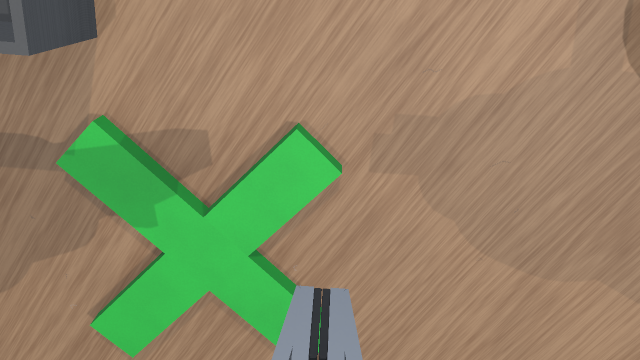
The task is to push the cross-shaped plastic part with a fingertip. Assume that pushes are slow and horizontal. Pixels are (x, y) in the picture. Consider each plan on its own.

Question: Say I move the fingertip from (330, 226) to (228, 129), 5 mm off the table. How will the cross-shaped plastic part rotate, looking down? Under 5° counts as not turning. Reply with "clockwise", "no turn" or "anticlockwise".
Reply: anticlockwise

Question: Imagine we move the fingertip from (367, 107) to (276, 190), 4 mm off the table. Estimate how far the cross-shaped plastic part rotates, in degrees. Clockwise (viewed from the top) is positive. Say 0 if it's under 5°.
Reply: 0

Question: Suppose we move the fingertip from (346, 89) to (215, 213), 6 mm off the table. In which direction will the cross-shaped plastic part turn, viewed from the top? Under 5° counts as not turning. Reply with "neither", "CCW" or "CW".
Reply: CCW
